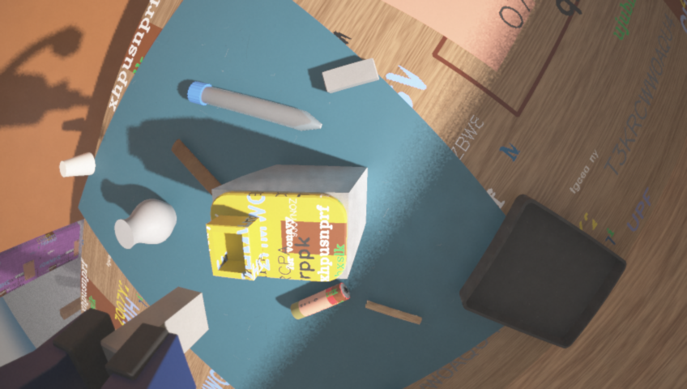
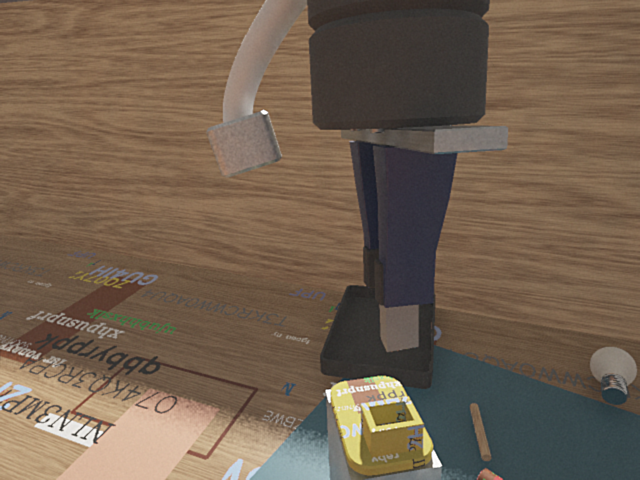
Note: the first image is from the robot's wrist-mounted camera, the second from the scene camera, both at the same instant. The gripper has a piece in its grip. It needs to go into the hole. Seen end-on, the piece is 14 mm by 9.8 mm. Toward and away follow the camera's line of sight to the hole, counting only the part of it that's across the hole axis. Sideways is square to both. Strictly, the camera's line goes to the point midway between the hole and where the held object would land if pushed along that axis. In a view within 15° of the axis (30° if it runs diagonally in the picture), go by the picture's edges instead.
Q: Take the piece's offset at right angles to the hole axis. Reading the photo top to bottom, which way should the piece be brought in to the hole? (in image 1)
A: Toward the top
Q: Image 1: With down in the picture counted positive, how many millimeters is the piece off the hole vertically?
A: 5 mm
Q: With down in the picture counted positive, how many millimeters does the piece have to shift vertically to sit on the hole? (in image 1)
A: -5 mm
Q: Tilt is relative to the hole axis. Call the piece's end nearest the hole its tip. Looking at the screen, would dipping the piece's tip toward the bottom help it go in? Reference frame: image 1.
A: No
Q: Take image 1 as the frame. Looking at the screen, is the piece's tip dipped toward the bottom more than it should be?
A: Yes
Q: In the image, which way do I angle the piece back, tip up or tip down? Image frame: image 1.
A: Tip up
